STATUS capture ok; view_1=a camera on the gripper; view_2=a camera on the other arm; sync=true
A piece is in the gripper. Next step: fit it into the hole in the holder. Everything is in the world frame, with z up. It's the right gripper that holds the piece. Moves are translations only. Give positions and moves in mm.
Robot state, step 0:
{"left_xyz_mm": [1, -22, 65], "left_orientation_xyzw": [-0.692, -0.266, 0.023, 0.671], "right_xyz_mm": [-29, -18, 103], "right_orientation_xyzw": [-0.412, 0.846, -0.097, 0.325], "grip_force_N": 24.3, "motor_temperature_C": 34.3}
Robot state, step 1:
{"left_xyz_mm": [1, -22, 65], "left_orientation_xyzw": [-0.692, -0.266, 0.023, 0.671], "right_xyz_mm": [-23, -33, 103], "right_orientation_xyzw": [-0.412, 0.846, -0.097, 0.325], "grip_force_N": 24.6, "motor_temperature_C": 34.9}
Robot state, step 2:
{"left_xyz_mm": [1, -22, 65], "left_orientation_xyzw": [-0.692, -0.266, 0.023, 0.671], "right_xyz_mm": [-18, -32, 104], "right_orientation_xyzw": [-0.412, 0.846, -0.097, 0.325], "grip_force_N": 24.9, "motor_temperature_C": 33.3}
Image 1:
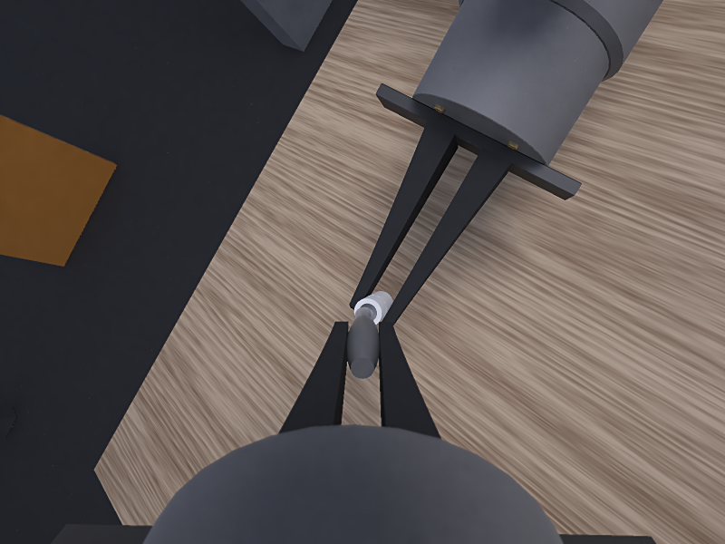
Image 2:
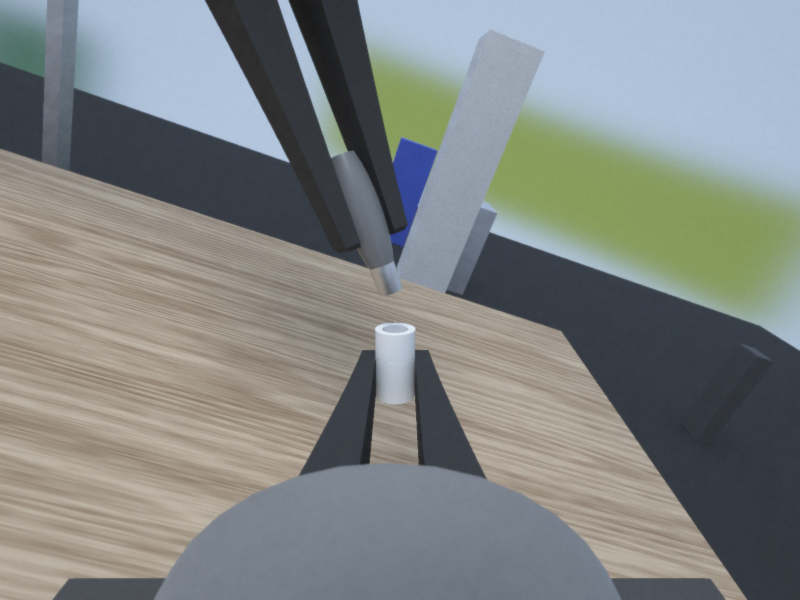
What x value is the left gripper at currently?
1 mm
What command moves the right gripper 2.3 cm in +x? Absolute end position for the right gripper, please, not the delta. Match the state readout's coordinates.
[5, -32, 104]
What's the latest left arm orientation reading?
[-0.692, -0.266, 0.023, 0.671]
